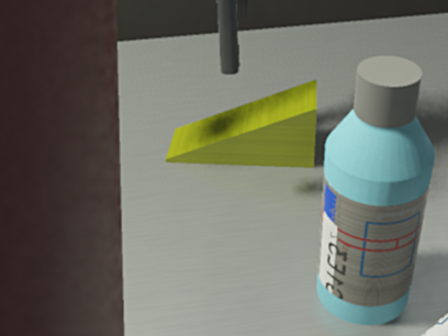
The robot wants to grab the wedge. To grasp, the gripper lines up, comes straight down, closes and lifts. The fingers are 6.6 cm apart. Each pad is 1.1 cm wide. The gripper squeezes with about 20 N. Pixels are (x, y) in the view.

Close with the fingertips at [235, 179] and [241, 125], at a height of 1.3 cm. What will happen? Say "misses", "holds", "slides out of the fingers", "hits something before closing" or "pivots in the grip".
hits something before closing
